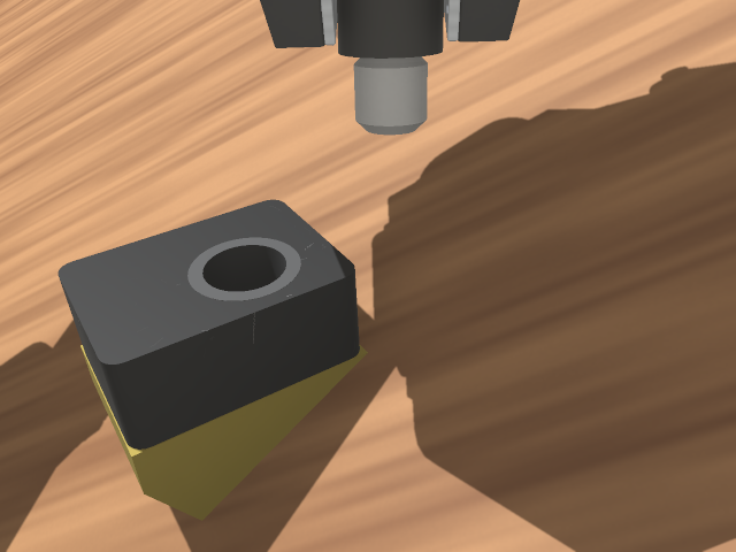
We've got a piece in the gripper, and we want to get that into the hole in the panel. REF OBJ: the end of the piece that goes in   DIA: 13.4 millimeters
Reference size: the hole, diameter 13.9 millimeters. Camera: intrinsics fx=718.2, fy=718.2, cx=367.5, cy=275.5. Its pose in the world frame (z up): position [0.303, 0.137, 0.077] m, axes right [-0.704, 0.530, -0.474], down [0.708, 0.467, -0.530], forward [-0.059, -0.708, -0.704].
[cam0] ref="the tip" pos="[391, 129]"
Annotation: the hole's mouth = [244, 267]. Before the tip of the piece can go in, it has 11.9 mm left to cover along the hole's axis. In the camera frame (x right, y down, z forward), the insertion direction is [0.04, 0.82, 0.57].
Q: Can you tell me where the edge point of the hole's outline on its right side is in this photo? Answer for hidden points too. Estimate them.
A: [286, 263]

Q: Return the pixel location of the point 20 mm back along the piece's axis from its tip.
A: [390, 16]

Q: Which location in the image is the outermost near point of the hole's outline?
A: [242, 291]

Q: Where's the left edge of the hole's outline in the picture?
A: [202, 270]

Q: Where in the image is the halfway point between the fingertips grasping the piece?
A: [390, 19]

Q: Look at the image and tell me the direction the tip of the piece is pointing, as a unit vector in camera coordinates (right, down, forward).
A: [0.02, 0.92, 0.40]

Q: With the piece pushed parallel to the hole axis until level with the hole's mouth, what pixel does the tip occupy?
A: [392, 185]

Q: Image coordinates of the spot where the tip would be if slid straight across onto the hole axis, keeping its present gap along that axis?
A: [234, 205]

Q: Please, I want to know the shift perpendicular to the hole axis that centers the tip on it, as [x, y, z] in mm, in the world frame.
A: [30.8, 9.6, 18.7]

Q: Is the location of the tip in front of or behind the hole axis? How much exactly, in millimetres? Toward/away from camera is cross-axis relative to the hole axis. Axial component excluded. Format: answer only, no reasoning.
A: behind, 25 mm

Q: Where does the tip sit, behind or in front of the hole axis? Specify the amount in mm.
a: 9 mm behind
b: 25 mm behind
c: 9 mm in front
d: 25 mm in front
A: b

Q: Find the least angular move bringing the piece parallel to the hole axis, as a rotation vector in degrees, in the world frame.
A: [-8, 7, -5]

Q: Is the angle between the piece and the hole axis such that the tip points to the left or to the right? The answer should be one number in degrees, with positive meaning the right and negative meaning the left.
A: -2

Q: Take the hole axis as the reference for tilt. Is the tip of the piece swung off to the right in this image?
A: No.

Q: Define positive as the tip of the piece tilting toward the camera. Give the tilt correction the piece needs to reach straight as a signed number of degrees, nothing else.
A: -11
